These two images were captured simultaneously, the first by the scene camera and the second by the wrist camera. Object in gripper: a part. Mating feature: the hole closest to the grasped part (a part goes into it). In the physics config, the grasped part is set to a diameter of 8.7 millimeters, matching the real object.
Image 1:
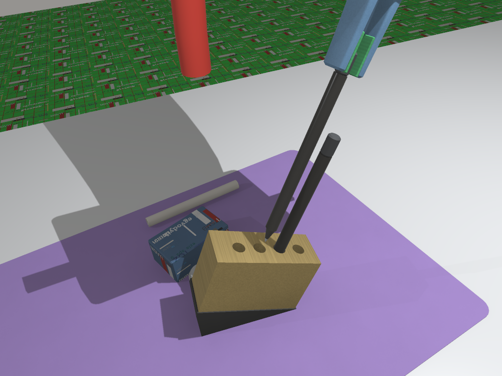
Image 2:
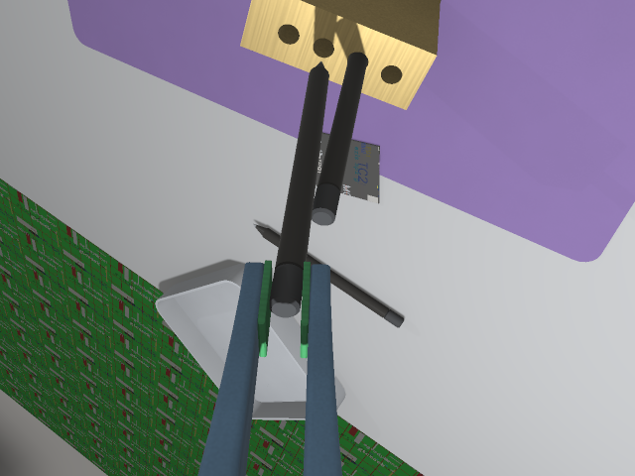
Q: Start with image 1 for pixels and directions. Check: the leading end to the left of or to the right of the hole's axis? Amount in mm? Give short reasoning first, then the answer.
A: Leading end at [265, 241], hole at [259, 248]
Gap along the axis ≈ 8.5 mm
Pushed straight in, it lands at [261, 249]
Its miss has a component of 2.3 px right
Scale that way ≈ 1.36 px/mm
Offset = 2.3 / 1.36 = 1.7 mm
Answer: Right, 1.7 mm
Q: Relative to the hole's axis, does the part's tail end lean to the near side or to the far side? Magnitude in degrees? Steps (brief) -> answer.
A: If it were straight, the part would be seen about 52° from end-on
It's seen about 59° from end-on
Its tail end leans 59 - 52 = 7° to the far side, so its leading end points to the near side
Answer: Far side, 7 degrees
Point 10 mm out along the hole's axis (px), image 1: [264, 238]
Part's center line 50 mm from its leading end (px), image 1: [291, 182]
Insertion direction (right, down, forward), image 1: [-0.31, 0.79, 0.53]
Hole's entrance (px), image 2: [323, 48]
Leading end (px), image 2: [321, 62]
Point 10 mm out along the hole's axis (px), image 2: [319, 60]
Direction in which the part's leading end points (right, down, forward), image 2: [0.08, -0.69, 0.72]
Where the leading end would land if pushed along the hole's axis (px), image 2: [324, 51]
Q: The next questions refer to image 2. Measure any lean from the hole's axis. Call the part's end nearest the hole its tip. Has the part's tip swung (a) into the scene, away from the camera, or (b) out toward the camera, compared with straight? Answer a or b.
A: a
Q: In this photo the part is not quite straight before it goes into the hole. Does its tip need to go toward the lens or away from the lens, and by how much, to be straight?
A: Toward the lens, 6°
